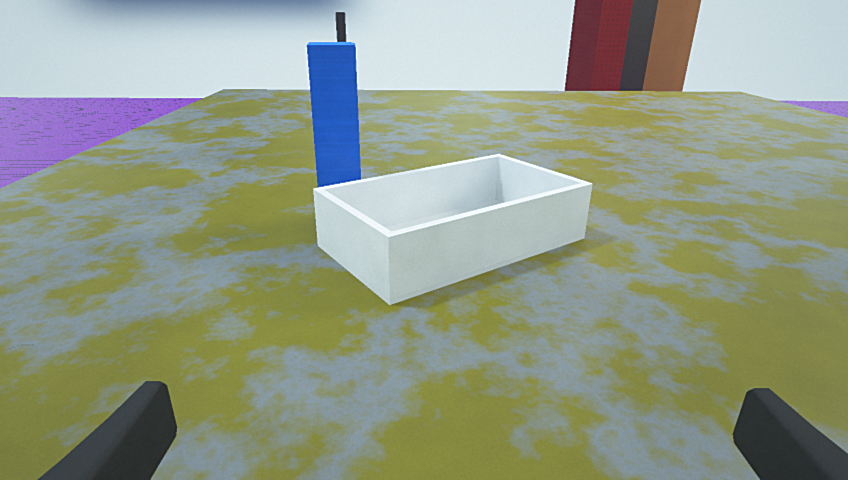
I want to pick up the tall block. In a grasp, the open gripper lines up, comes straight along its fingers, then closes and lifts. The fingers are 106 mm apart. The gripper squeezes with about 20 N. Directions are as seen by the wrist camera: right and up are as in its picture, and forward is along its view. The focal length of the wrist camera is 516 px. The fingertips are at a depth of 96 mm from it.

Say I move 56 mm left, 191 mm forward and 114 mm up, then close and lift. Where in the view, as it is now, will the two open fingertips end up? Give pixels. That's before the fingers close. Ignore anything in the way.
(238, 90) and (428, 92)

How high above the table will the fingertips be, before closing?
77 mm

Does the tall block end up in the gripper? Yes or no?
Yes

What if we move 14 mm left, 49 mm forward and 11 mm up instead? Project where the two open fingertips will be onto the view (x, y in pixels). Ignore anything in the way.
(208, 312) and (583, 316)

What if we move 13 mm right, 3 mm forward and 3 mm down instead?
(245, 420) and (797, 426)
